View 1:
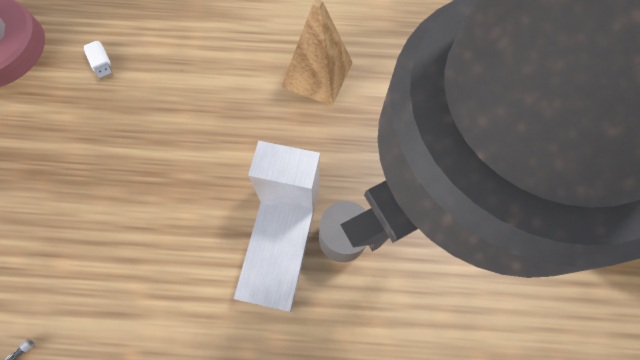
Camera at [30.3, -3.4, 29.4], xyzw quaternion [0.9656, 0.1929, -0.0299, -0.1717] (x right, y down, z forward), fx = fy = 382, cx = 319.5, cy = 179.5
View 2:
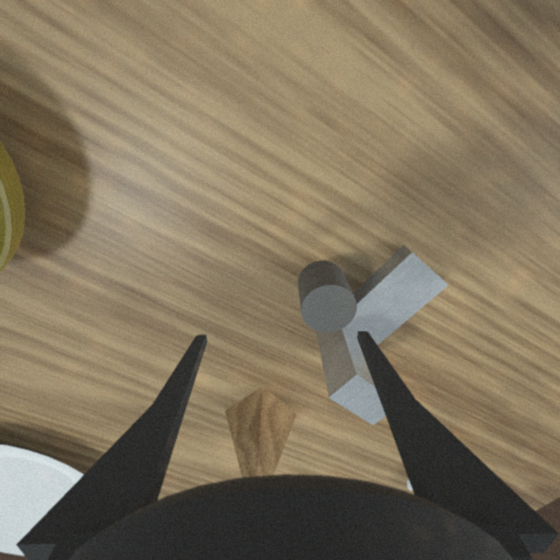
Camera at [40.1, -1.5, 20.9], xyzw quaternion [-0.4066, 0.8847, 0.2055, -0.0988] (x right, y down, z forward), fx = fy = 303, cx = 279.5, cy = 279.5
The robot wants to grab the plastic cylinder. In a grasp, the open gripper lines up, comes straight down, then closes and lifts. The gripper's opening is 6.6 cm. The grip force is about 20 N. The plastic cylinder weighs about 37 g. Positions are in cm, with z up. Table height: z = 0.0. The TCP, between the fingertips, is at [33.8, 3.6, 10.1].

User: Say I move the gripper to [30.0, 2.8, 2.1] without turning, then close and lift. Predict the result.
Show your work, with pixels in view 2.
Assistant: Open fingertips: [278, 295] and [371, 293]
Their height above the table: 2.1 cm
Way in: clear.
The fingers overlap it by 1.9 cm from their tips.
Width at the pads: 3.6 cm
Once gripped, the pads press on it head-on.
Weight: about 37 g
Center of mass: [324, 294], 0.1 cm horizontally from the middle of where it's gripped
The pads can hold that.
Answer: It's held firmly, and lifts cleanly.
